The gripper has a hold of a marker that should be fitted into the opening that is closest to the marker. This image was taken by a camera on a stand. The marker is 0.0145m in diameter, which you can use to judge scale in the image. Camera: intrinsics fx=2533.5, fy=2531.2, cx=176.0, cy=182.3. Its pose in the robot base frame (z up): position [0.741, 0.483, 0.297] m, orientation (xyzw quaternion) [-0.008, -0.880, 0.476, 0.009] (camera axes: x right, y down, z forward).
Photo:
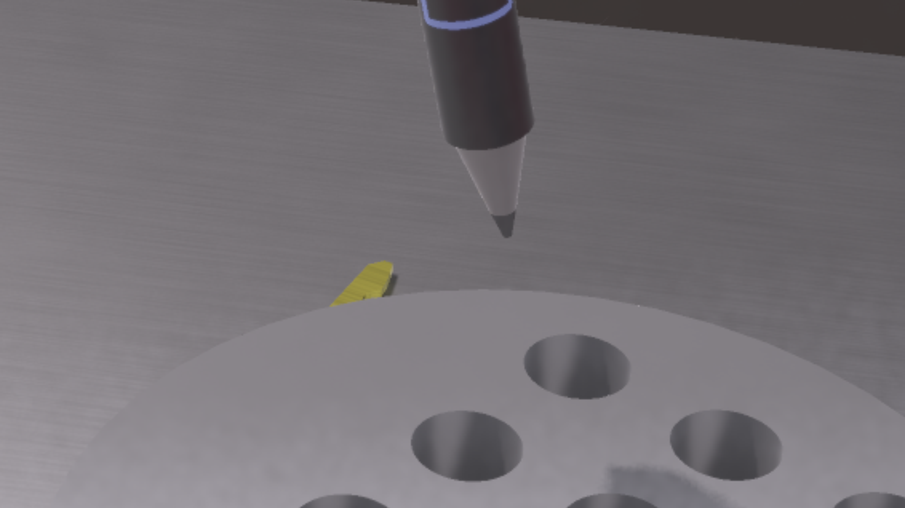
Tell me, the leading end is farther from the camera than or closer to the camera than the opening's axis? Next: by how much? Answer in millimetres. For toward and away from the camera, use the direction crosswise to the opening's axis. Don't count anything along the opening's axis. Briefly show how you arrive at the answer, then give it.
Leading end at (507, 235), opening at (467, 445)
Gap along the axis ≈ 36.6 mm
Pushed straight in, it lands at (490, 415)
Its miss has a component of 32.5 px farther from the camera
Scale that way ≈ 3.74 px/mm
Offset = 32.5 / 3.74 = 8.7 mm
Final answer: 8.7 mm farther
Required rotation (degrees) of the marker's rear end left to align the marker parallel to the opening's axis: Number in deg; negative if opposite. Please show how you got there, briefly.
Leading end at (507, 235)
30 mm back along its center line: (479, 73)
If it were straight, that would be at (523, 74)
The difference has a component of 44.0 px left
At about 6.56 px/mm, that's 44.0 / 6.56 = 6.7 mm
Its rear end leans asin(6.7 / 30) = 13° that way, so its leading end points right
Final answer: -13
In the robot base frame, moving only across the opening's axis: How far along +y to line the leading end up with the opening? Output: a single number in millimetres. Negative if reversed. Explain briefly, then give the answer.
Move right ≈ -3.3 mm, along [-0.98, 0.18, 0.00]
Move farther from the camera ≈ -8.7 mm, along [-0.18, -0.98, 0.00]
y: -3.3 × 0.18 + -8.7 × -0.98 = 7.9 mm
Final answer: 7.9
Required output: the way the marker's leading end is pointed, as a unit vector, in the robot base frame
[-0.22, 0.05, -0.97]
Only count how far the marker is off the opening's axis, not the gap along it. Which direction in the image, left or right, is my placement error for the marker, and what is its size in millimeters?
Right, 3.3 mm
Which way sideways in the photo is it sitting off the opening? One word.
right
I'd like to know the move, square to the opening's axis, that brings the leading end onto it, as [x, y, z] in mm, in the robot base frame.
[4.8, 7.9, 0.0]
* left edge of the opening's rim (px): (411, 439)
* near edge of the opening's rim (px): (463, 481)
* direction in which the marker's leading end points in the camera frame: [0.21, 0.84, 0.50]
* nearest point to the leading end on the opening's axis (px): (483, 264)
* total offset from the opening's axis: 9.3 mm
